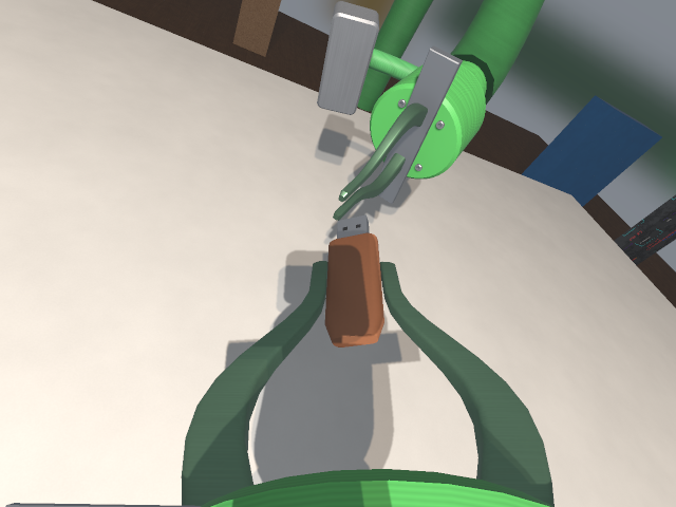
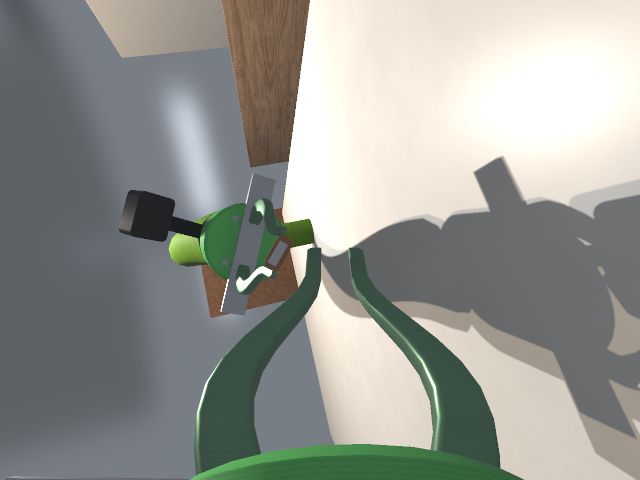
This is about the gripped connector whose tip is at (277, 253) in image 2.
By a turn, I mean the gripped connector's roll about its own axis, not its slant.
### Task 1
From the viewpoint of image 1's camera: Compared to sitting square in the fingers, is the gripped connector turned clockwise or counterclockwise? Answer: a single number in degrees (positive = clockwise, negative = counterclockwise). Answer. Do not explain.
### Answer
-17
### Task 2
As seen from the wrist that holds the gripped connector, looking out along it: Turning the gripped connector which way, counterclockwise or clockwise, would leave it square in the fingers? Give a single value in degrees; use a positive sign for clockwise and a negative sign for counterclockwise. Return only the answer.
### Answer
17
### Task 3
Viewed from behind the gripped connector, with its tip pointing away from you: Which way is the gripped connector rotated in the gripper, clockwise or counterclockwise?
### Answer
Counterclockwise
